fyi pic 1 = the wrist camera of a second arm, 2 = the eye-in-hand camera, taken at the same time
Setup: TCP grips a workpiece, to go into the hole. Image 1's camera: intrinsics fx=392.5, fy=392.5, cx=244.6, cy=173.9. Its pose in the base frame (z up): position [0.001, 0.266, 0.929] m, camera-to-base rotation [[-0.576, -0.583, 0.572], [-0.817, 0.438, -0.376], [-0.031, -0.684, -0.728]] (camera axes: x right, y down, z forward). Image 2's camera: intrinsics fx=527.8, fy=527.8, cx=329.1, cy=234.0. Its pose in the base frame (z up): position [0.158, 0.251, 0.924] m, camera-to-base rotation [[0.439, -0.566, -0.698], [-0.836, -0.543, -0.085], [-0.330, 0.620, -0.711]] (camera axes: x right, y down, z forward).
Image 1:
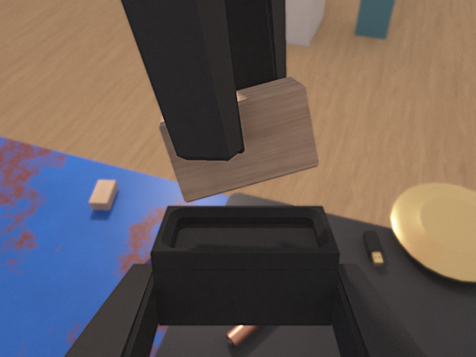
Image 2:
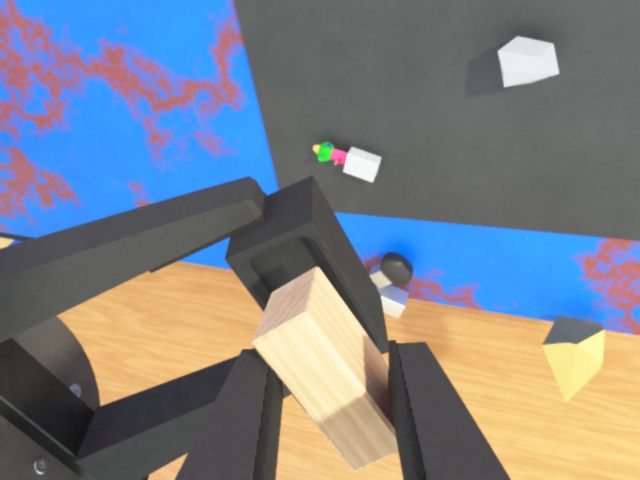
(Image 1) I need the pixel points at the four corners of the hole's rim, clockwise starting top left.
x=177, y=211, x=312, y=211, x=322, y=243, x=167, y=243

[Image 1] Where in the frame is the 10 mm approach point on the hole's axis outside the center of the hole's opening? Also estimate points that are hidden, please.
x=245, y=192

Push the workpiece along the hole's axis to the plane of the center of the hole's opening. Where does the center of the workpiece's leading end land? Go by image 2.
x=336, y=304

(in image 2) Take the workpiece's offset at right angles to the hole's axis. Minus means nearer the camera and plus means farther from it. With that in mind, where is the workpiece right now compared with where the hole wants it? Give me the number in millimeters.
-1.5 mm

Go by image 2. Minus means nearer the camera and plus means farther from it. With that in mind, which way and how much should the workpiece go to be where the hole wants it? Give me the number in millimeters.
+1.5 mm

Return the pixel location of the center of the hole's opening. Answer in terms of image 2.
x=312, y=309

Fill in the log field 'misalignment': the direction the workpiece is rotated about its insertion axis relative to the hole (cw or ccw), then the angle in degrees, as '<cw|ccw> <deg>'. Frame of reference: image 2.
ccw 8

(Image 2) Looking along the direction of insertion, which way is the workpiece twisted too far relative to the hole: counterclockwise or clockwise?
counterclockwise

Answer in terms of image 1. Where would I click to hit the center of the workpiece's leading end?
x=249, y=176

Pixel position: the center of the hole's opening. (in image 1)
x=245, y=226

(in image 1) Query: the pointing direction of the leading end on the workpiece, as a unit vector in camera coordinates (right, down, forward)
[0.23, 0.88, 0.40]

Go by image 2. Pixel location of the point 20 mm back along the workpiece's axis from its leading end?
x=331, y=393

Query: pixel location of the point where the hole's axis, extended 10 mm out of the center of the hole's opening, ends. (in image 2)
x=312, y=337

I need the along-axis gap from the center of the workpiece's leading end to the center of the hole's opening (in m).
0.0119 m

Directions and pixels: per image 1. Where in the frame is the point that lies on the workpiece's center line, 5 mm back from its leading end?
x=245, y=159

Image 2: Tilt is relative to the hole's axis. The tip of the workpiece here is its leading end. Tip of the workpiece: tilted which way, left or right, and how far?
6° to the right

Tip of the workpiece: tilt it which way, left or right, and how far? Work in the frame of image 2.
6° to the left

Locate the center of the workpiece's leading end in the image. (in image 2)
x=338, y=338

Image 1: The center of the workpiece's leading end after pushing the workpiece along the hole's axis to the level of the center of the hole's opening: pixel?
x=249, y=214

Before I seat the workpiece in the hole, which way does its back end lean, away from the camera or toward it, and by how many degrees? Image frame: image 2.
Toward the camera, by 12 degrees.

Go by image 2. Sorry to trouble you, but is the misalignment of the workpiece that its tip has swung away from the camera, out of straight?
Yes

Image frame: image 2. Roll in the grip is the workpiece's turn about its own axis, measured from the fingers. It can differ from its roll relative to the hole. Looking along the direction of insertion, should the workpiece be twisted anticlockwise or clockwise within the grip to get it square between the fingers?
clockwise

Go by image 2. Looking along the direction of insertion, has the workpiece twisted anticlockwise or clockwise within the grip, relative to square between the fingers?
anticlockwise
